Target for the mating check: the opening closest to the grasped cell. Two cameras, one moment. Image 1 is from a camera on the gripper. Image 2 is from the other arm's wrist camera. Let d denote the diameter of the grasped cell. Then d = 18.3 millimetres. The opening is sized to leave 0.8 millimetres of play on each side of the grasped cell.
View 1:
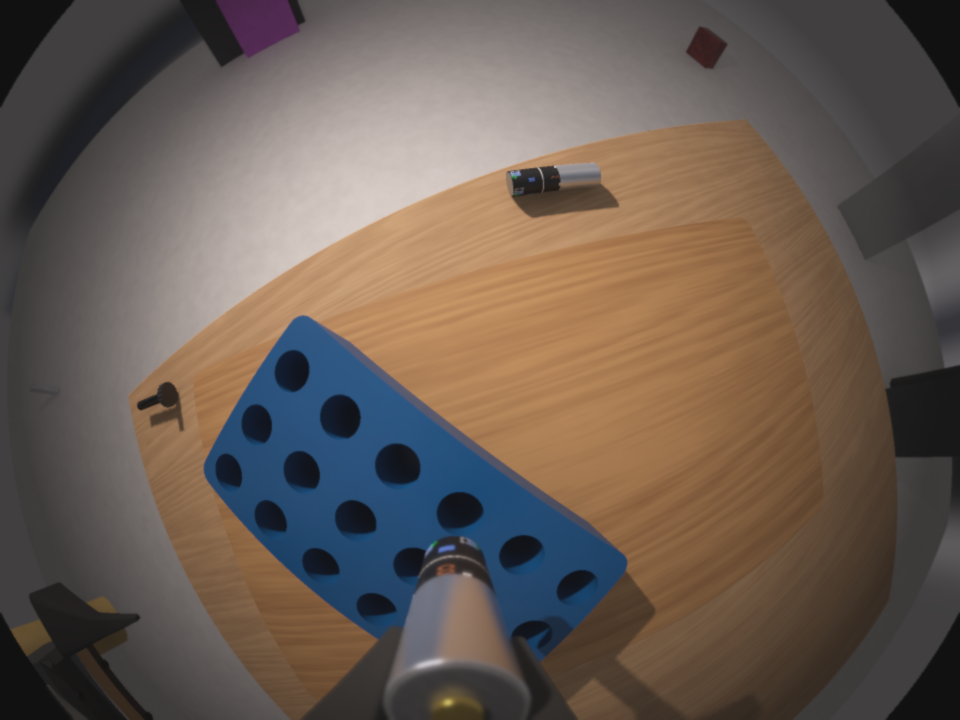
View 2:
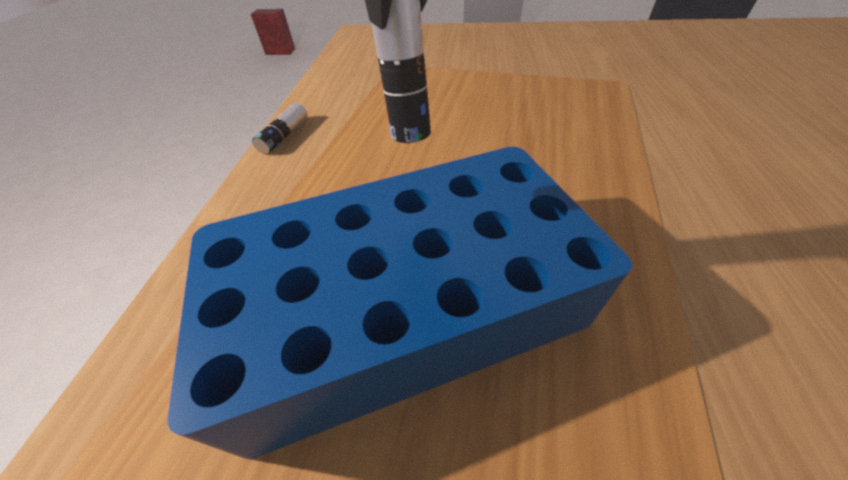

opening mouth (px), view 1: [460, 514]
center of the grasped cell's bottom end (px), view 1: [454, 563]
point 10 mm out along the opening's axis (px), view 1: [459, 521]
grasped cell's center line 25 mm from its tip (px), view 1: [454, 596]
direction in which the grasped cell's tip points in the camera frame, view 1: [-0.07, 0.27, 0.96]
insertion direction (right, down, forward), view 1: [-0.01, 0.16, 0.99]
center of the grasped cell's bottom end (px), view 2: [411, 134]
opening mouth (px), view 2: [411, 200]
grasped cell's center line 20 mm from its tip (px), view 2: [405, 89]
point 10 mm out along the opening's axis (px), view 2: [410, 186]
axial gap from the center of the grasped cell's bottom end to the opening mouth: 42.3 mm
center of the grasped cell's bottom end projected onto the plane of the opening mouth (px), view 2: [416, 202]
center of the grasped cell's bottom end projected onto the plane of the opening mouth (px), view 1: [460, 521]
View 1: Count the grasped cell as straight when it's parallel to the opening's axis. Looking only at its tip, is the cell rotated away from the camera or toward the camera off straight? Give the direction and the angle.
Away from the camera, 7°
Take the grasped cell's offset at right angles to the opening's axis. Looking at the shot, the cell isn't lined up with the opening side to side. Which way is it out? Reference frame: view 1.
Right
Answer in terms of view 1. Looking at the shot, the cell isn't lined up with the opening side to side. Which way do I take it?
Left
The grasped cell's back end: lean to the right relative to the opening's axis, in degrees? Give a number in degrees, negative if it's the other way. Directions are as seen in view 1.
3
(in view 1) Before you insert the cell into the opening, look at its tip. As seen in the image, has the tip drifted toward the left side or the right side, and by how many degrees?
The left side, 3 degrees
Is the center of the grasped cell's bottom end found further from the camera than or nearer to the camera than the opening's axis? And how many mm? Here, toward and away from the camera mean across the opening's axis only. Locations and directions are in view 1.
further, 3.3 mm
